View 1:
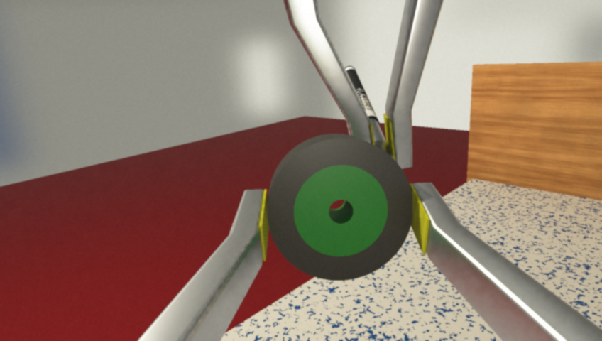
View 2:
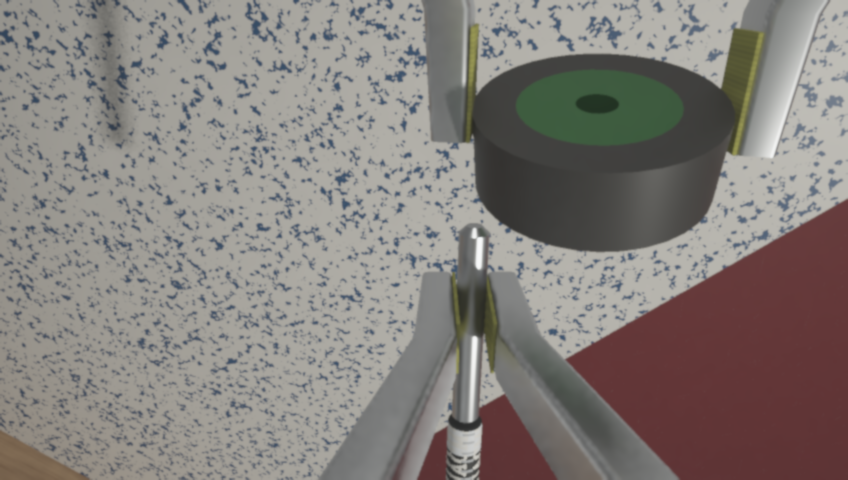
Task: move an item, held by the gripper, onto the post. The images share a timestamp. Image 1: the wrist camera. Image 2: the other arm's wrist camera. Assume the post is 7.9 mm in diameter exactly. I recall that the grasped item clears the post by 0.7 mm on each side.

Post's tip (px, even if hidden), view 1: (391, 176)
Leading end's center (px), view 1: (333, 198)
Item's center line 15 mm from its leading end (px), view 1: (339, 208)
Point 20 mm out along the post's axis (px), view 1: (402, 201)
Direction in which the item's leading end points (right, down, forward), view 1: [-0.05, -0.17, 0.98]
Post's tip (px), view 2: (474, 225)
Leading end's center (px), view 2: (588, 179)
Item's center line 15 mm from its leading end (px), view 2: (594, 124)
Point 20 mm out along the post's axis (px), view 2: (478, 147)
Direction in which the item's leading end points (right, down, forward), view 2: [0.09, 0.77, 0.64]
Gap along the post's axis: 0.0129 m
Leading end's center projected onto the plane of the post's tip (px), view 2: (582, 229)
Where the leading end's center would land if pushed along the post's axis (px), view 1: (331, 182)
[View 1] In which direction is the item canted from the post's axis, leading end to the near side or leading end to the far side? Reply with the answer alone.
Far side
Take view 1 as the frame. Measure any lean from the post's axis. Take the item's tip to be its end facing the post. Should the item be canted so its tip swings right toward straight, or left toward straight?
Right
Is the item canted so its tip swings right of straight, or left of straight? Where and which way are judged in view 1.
Left
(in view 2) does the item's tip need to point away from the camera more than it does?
no
